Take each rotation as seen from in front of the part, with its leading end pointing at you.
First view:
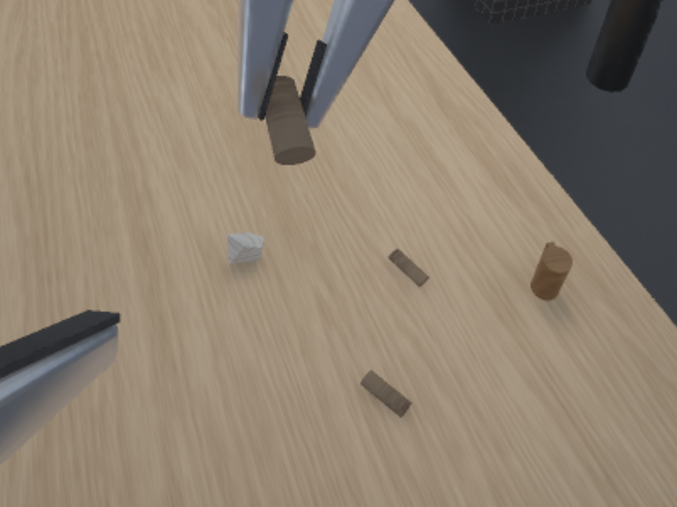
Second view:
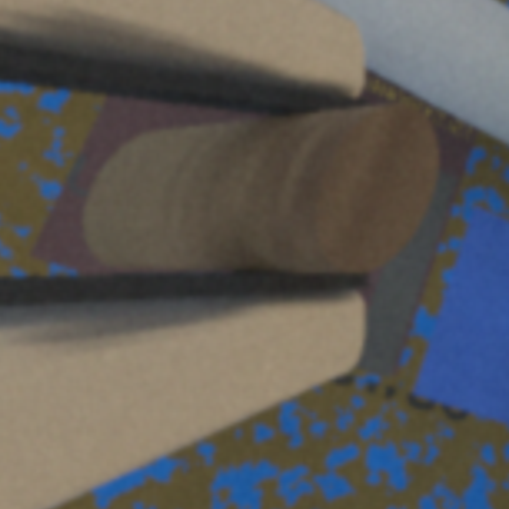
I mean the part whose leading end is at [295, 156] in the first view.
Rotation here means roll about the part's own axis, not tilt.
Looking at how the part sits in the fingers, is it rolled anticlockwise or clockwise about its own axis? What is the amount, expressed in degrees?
23.2° anticlockwise

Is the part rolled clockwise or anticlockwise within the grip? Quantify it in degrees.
23.2° anticlockwise
